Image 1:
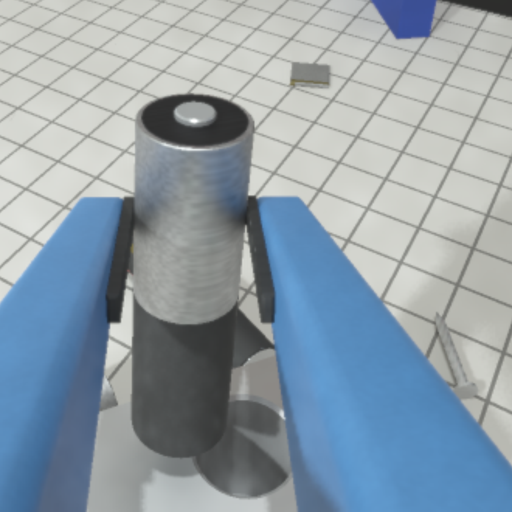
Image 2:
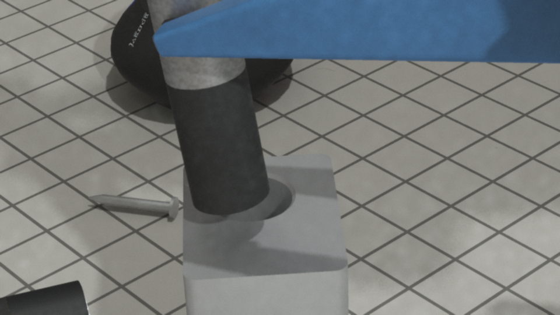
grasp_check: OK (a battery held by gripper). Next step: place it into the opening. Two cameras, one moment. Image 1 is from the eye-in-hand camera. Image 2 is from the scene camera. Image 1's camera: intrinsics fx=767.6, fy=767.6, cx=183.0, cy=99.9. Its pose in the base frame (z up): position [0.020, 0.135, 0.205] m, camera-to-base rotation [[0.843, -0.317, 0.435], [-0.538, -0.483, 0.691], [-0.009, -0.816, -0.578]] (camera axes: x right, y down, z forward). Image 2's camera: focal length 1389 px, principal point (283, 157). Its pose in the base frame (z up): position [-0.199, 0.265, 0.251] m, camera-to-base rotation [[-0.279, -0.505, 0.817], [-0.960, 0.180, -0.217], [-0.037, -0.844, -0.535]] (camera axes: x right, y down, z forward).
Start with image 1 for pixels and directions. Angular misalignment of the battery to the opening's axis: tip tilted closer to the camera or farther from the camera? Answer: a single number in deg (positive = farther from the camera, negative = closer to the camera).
-9

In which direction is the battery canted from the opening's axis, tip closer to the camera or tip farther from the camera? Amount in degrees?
Closer, 9°

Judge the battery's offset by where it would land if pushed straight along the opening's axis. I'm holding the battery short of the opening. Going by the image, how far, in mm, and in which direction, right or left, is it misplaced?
13 mm, left

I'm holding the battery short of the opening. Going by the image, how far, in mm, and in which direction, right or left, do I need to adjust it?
13 mm, right

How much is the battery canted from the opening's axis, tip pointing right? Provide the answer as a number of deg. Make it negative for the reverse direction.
-2

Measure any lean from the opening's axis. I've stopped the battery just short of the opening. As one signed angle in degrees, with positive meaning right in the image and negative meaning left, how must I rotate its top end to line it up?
-2°
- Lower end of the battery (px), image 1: (179, 418)
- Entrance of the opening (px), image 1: (244, 443)
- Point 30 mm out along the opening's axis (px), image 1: (251, 347)
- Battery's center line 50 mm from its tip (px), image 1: (190, 199)
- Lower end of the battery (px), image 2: (231, 196)
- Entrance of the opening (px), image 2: (250, 195)
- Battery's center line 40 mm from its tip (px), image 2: (198, 38)
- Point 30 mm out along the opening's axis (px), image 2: (244, 88)
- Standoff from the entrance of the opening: 8 mm
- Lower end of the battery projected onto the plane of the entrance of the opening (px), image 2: (233, 225)
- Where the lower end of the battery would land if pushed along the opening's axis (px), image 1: (179, 442)

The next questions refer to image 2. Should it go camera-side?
No.

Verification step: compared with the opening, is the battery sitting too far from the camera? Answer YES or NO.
NO
